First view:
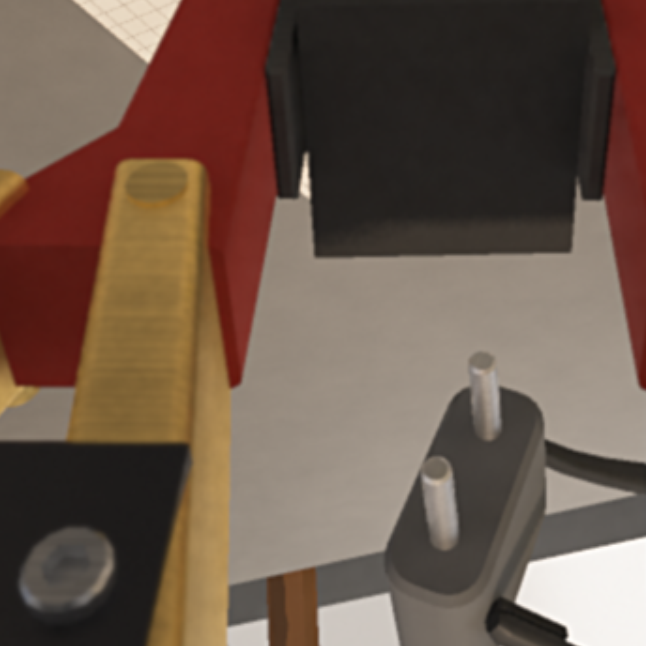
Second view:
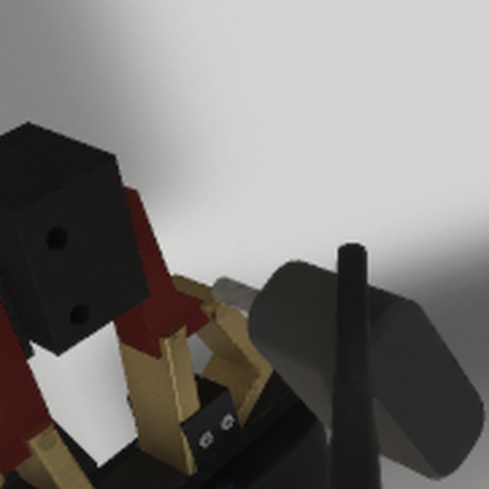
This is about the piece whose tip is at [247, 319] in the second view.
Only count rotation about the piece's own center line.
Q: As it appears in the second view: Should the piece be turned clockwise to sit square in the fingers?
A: yes
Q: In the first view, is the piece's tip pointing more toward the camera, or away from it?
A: toward
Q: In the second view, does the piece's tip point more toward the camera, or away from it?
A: away
